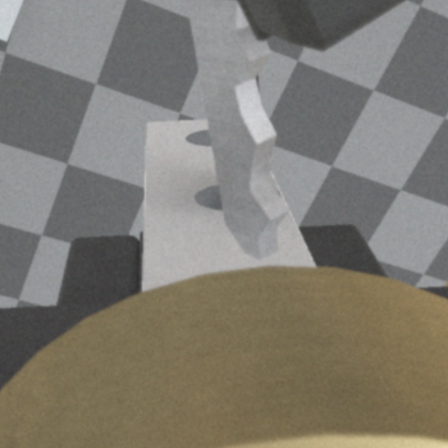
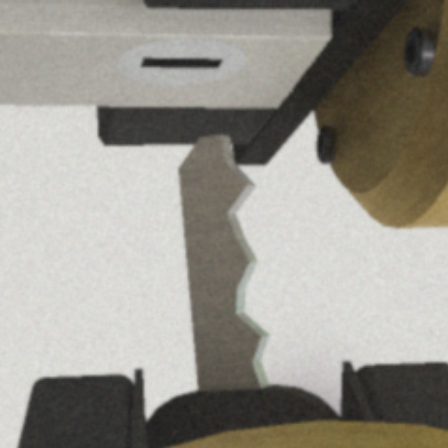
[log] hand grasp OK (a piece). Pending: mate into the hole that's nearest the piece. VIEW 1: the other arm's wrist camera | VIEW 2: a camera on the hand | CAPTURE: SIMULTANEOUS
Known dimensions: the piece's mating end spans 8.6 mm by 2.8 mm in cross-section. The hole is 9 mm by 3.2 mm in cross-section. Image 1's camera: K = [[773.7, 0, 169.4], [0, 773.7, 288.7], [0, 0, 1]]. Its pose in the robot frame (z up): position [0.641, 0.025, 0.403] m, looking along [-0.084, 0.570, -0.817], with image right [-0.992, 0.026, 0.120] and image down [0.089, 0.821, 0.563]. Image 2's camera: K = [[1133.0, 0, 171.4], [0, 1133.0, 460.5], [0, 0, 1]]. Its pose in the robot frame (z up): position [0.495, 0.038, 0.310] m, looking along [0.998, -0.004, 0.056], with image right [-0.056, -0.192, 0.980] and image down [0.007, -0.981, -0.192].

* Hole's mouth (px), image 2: (181, 62)
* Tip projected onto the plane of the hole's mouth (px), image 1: (261, 312)
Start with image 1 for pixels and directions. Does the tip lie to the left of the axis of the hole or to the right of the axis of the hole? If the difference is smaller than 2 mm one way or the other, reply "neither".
neither
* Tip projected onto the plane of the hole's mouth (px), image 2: (212, 67)
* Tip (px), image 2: (214, 137)
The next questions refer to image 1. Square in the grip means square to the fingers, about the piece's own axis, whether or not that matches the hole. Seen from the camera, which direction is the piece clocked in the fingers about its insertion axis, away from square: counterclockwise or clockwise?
counterclockwise
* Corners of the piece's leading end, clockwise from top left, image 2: (199, 137), (220, 134), (229, 136), (209, 139)
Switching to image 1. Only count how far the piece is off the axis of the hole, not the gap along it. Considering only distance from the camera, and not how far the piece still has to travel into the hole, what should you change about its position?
Move it farther from the camera
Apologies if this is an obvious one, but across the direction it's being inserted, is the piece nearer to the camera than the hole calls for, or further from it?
nearer
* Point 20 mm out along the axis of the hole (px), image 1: (270, 139)
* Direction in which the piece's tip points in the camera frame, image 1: [0.19, 0.85, 0.50]
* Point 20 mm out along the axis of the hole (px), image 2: (188, 240)
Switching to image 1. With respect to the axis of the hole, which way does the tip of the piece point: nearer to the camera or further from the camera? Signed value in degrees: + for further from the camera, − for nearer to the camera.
6
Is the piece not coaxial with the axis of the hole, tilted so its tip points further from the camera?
Yes
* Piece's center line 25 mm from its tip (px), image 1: (229, 32)
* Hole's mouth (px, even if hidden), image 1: (268, 298)
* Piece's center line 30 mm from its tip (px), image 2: (236, 398)
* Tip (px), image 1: (261, 251)
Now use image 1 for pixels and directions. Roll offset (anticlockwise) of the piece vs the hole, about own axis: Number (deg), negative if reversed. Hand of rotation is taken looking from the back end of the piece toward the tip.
34
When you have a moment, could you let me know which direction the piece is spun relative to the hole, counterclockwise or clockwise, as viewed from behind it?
Counterclockwise
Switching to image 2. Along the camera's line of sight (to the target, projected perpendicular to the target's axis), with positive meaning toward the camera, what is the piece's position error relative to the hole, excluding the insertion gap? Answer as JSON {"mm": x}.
{"mm": -2.1}
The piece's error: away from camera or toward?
Away from the camera.
